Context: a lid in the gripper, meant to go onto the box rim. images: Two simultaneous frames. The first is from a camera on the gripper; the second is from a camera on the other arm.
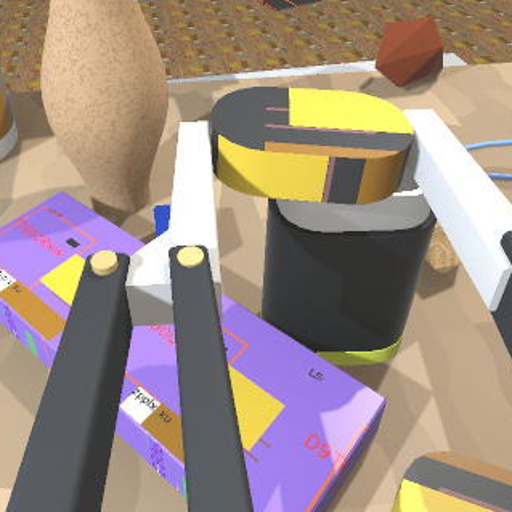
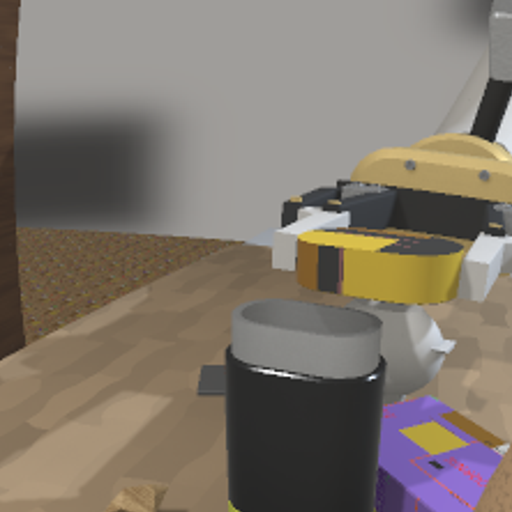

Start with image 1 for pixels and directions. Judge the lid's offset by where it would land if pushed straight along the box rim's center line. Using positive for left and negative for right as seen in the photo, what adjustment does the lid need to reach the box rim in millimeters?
-13.8 mm
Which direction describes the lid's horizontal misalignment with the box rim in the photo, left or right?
Left
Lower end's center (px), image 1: [303, 163]
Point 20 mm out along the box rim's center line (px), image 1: [367, 104]
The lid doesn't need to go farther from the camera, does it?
Yes, it does.
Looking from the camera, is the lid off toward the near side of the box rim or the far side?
Near side
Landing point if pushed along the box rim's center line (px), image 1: [300, 191]
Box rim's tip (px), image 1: [356, 167]
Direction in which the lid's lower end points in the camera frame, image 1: [0.01, 0.81, 0.58]
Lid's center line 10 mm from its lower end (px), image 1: [308, 130]
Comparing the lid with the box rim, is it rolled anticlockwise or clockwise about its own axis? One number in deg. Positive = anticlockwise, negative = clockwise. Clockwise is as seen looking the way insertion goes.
-8
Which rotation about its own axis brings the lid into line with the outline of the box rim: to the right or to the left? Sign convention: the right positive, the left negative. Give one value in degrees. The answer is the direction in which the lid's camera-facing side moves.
8
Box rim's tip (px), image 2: [306, 316]
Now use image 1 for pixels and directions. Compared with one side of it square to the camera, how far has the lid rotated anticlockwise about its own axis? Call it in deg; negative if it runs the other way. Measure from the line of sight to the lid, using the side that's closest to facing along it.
6
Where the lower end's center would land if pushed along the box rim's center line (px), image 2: [374, 315]
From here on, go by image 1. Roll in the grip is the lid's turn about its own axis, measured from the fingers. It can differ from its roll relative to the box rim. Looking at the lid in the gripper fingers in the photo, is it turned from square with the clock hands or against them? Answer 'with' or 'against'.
with
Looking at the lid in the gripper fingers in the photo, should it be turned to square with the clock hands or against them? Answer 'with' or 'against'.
against
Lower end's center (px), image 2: [377, 285]
